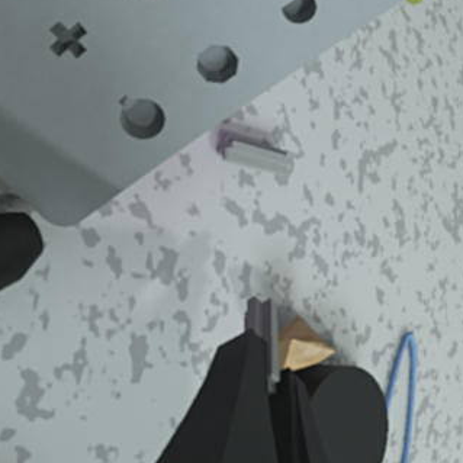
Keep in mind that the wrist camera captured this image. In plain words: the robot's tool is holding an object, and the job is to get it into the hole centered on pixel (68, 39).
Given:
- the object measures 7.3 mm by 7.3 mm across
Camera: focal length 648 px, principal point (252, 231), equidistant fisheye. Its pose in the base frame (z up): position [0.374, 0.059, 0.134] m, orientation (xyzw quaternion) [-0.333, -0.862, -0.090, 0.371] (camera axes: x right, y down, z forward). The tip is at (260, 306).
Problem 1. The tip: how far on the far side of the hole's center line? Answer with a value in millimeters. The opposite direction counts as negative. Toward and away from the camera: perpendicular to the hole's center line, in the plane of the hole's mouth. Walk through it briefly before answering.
Tip at (260, 306), hole at (68, 39)
Gap along the axis ≈ 5.5 mm
Pushed straight in, it lands at (259, 290)
Its miss has a component of 232.4 px farther from the camera
Scale that way ≈ 4.17 px/mm
Offset = 232.4 / 4.17 = 55.7 mm
So: 55.7
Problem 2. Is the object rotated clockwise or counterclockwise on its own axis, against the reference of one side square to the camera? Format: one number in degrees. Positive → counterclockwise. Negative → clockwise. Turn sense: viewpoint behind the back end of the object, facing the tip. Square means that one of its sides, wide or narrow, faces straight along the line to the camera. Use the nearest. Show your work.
Across its tip, its midline runs from (249, 313) to (272, 300)
Square to the camera, that would run from (246, 306) to (274, 306)
So it's rolled about 35° counterclockwise
So: 35
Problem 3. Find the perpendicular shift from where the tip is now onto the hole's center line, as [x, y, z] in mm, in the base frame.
[8.5, -70.5, 6.7]
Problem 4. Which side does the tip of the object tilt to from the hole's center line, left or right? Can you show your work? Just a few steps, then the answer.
Tip at (260, 306)
10 mm back along its center line: (260, 335)
If it were straight, that would be at (263, 338)
The difference has a component of 3.3 px left
At about 4.62 px/mm, that's 3.3 / 4.62 = 0.7 mm
Its back end leans asin(0.7 / 10) = 4° that way, so its tip points right
So: right
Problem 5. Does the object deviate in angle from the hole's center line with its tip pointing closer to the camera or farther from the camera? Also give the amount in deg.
5° farther
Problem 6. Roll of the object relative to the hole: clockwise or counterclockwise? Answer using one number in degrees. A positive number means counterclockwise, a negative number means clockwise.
0
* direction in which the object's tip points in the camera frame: [0.01, -0.52, 0.86]
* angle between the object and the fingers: 0°
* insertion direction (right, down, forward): [-0.05, -0.59, 0.80]
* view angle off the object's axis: 38°
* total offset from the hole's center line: 71.3 mm
